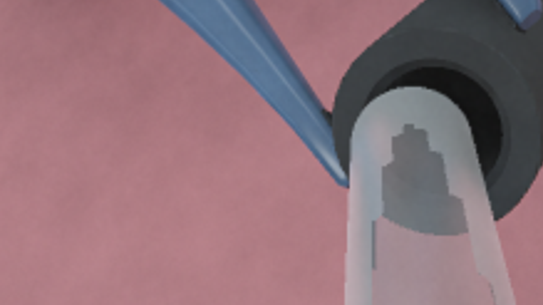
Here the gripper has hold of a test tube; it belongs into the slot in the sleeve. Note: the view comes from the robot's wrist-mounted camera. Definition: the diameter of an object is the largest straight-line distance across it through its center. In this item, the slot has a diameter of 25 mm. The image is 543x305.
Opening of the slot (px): [434, 134]
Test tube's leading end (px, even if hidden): [411, 145]
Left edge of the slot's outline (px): [370, 129]
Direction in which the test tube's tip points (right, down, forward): [-0.05, -0.34, 0.94]
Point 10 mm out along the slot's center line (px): [421, 150]
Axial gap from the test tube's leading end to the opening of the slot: 3.6 mm
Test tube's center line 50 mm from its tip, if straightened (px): [329, 240]
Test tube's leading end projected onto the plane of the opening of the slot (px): [416, 139]
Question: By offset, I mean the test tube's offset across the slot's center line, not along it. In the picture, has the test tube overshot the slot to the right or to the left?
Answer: It has overshot to the left.
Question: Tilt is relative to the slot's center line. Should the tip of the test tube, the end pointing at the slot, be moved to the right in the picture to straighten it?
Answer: Yes
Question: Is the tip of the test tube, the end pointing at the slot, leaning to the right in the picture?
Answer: No
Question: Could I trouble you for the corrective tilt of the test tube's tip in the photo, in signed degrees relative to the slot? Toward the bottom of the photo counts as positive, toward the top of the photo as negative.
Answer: -2°
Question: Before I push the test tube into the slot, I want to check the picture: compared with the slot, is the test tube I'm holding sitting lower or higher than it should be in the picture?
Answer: lower
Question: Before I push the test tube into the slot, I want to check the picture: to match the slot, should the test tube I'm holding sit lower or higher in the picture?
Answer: higher
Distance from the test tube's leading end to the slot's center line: 3.8 mm
